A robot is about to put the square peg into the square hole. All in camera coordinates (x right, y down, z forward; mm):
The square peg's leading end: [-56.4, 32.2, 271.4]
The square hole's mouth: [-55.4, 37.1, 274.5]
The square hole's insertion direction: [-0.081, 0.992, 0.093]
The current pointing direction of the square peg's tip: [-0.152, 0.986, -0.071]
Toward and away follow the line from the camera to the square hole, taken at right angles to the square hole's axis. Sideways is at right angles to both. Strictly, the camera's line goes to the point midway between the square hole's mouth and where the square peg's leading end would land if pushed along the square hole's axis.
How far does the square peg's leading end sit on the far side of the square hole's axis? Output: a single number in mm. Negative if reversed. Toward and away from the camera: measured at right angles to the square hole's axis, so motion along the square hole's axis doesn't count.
-2.3
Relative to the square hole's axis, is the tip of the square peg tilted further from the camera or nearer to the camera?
Nearer
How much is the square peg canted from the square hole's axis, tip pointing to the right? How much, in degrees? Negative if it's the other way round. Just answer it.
-6
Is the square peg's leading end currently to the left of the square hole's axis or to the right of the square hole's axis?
Left
